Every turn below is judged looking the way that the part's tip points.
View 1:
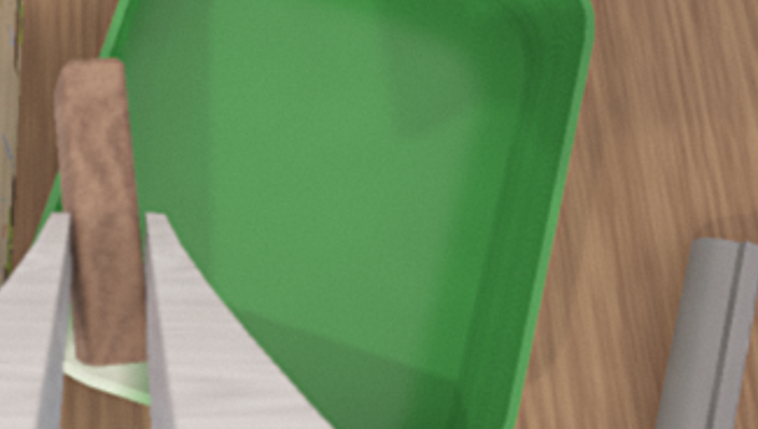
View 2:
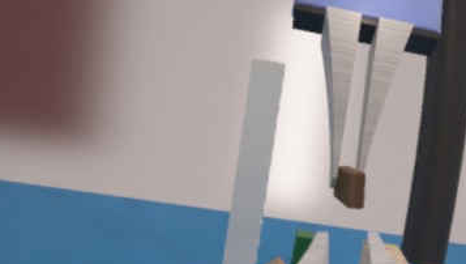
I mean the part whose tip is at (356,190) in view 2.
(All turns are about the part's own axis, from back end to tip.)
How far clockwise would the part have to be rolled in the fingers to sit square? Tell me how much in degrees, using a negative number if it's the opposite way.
-7.9
